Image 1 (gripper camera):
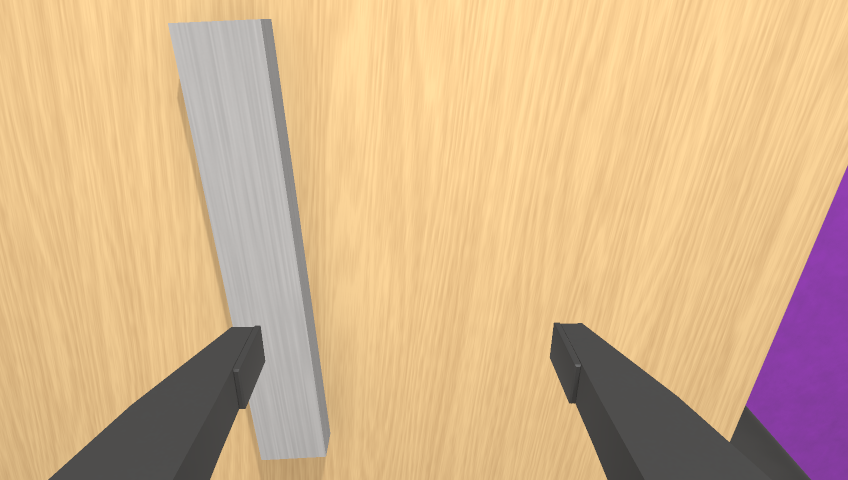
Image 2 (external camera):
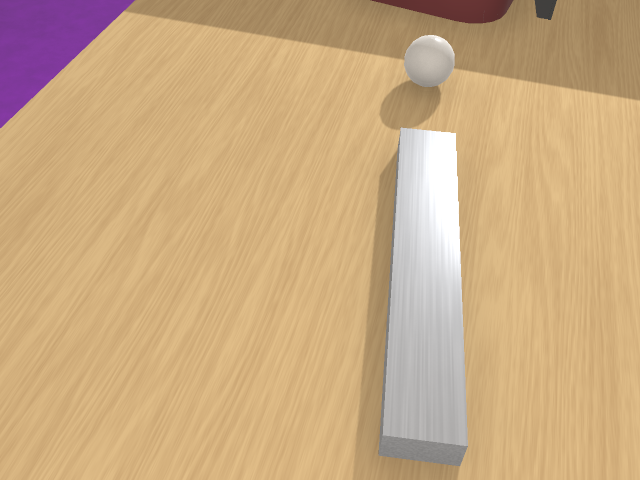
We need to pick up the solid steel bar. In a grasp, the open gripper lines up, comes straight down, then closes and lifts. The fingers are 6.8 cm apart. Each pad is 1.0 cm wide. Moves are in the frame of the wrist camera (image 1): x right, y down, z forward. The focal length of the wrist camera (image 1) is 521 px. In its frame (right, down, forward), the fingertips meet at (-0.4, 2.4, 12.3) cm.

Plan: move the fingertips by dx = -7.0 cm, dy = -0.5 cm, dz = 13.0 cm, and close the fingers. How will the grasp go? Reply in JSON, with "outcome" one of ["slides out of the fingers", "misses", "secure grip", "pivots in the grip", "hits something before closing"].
{"outcome": "secure grip"}

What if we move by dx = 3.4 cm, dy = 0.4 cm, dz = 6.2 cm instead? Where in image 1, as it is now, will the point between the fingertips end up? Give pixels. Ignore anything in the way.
(509, 317)

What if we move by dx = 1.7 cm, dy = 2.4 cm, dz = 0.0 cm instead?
(481, 443)

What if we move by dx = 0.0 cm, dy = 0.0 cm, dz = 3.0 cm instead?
(411, 321)

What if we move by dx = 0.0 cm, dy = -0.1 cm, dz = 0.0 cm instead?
(408, 338)
